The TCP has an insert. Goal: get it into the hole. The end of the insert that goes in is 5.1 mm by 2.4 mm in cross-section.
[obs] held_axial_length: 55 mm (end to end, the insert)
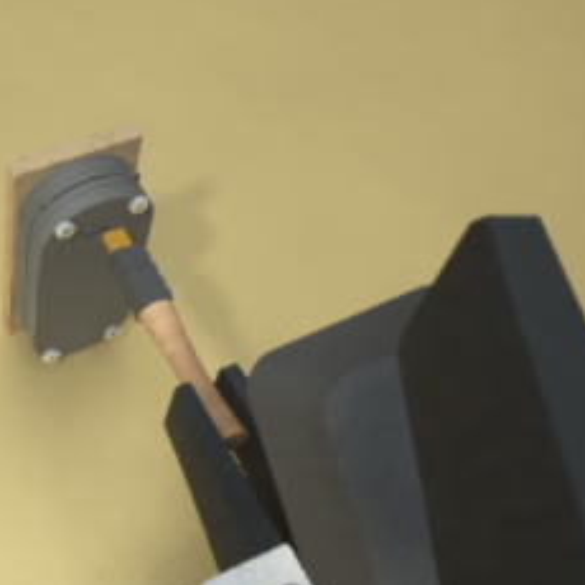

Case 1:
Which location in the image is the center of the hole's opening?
(98, 234)
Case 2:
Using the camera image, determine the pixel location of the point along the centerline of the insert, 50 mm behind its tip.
(218, 423)
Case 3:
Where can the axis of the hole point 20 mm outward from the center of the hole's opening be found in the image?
(138, 306)
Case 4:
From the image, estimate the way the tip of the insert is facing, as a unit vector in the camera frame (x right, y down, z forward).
[-0.39, -0.73, 0.57]
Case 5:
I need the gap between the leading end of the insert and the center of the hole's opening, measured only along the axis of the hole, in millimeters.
0.3 mm
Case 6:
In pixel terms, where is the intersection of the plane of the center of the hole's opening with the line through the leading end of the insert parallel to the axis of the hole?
(112, 232)
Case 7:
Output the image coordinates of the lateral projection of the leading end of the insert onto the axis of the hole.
(98, 234)
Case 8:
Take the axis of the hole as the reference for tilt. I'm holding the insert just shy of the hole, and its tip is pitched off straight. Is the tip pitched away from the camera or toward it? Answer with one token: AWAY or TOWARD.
AWAY
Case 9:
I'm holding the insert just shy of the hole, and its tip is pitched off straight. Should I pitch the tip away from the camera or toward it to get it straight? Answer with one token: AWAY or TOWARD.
TOWARD
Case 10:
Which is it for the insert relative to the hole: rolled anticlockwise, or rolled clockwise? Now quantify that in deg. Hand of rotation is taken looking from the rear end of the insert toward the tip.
Hard to tell from this view: somewhere between 16° clockwise and 37° anticlockwise. A closer look or another angle would help.
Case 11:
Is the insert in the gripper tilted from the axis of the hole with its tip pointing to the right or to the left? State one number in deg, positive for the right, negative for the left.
0
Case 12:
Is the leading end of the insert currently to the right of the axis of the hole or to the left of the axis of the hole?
Right
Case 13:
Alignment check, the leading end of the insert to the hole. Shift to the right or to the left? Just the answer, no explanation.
Left
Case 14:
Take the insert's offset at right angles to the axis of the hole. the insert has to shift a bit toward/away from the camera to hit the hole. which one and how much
toward, 2.8 mm
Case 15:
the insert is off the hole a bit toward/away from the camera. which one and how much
away, 2.8 mm
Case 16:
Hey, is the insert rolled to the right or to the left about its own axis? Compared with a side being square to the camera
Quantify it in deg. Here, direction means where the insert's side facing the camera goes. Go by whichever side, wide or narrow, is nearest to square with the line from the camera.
Hard to tell from this view: probably between 5° left and 48° right. I'd look again from closer, or from another side.
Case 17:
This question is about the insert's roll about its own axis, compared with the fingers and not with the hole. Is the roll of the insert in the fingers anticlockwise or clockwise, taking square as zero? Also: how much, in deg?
Hard to tell from this view: somewhere between 20° clockwise and 33° anticlockwise. A closer look or another angle would help.
